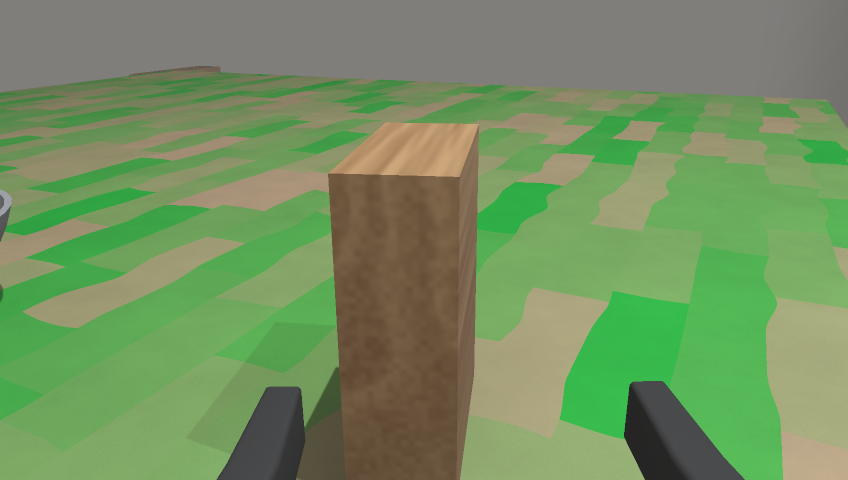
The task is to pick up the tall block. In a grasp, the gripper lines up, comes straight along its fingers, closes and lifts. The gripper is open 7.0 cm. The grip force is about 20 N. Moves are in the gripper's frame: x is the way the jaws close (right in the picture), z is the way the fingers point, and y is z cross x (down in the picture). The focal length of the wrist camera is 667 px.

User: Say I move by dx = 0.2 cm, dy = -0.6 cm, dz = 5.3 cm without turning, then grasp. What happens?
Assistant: It's held firmly, and lifts cleanly.

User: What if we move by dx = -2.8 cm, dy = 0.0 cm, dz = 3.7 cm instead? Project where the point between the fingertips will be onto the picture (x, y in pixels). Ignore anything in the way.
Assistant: (349, 334)

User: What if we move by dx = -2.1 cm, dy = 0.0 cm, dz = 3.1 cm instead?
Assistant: (376, 346)

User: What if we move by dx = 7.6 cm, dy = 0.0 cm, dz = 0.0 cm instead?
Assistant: (813, 408)
